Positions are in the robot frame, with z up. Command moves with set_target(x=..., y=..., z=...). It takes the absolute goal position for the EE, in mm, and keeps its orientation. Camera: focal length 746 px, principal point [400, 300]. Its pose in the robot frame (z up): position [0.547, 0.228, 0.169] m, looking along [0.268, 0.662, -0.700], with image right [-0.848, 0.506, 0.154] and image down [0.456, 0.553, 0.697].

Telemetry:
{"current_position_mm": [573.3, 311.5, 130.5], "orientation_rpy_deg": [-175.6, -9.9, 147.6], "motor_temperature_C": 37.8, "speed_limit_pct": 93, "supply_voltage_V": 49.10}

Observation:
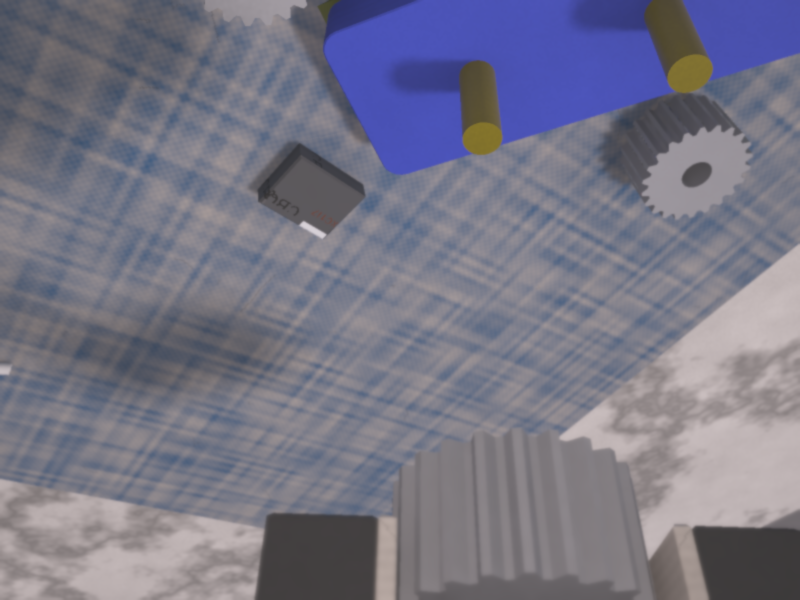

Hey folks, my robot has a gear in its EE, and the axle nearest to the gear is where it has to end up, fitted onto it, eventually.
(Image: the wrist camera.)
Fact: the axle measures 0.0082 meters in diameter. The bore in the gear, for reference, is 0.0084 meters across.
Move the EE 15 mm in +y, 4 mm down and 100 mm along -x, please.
set_target(x=473.3, y=326.5, z=126.5)
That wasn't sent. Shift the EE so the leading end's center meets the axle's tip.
set_target(x=560.0, y=318.1, z=51.8)
